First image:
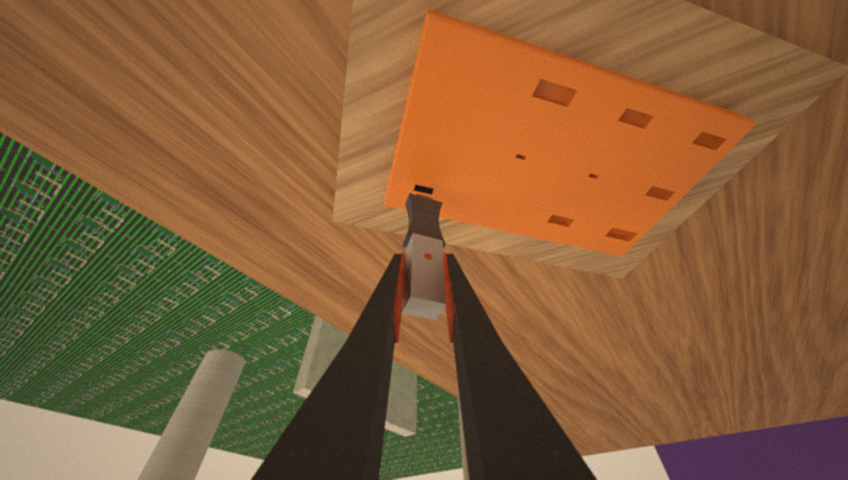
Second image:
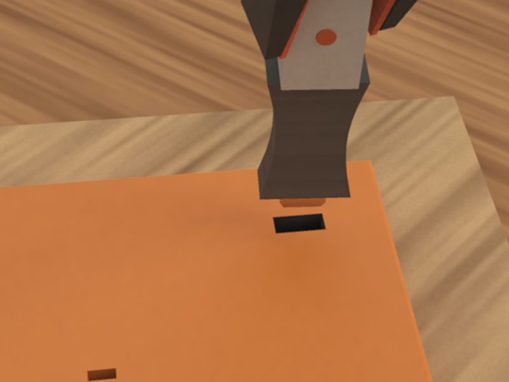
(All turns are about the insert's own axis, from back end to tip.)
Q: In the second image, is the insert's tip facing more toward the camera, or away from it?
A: Away

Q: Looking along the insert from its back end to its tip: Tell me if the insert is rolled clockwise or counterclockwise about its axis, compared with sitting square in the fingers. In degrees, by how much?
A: 19° clockwise

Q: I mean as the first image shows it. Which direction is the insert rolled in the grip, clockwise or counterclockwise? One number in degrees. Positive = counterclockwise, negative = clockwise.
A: -19

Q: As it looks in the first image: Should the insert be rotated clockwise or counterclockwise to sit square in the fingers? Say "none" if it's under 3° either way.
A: Counterclockwise
